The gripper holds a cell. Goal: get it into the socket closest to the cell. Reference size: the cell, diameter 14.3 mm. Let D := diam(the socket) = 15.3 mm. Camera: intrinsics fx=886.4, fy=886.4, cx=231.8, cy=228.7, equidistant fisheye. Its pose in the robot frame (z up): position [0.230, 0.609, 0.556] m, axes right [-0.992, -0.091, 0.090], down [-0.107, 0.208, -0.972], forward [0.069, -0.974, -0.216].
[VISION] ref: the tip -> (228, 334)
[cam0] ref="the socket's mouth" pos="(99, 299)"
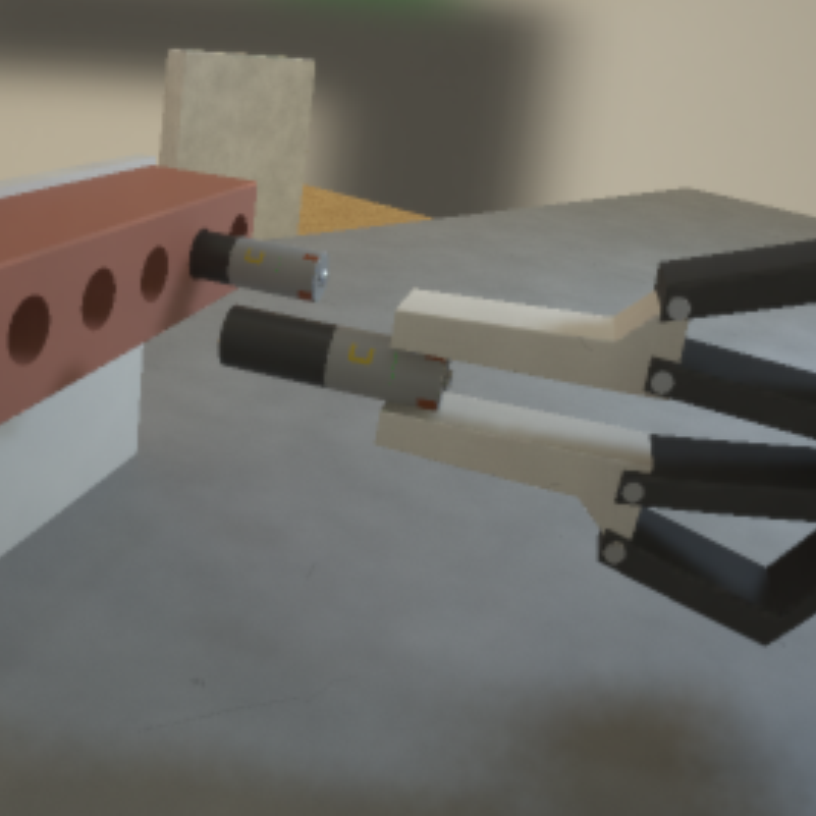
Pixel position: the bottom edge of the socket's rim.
(91, 331)

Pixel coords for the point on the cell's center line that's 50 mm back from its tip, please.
(445, 379)

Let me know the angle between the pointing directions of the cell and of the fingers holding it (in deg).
3 degrees

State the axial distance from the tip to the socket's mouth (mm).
31.1 mm

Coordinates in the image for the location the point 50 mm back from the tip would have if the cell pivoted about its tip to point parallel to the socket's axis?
(444, 381)

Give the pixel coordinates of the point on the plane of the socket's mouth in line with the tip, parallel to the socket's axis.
(111, 307)

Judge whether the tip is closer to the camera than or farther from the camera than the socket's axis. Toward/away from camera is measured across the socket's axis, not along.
farther

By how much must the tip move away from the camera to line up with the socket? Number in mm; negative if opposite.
-6.9

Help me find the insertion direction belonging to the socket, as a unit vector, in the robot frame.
[0.95, -0.31, 0.00]

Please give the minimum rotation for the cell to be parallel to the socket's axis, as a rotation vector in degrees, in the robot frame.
[0, 0, -3]

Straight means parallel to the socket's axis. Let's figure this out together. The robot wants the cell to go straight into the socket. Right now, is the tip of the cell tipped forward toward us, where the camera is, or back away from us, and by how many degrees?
Forward toward us, 3 degrees.

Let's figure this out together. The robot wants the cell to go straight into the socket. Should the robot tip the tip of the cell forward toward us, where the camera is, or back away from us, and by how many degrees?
Back away from us, 3 degrees.

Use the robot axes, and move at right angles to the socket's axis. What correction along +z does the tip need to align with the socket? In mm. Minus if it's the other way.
3.5

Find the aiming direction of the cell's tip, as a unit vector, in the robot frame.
[0.97, -0.26, 0.01]

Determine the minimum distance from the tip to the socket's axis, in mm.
7.0 mm
